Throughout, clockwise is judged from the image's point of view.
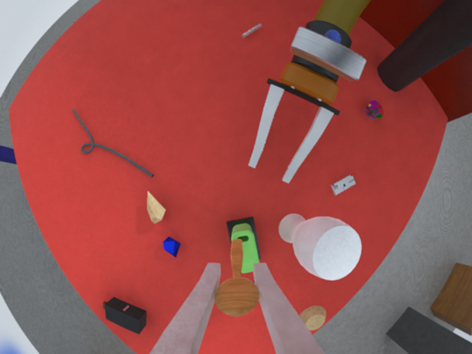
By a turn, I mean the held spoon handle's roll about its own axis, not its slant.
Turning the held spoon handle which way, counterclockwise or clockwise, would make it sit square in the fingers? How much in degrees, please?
5 deg clockwise
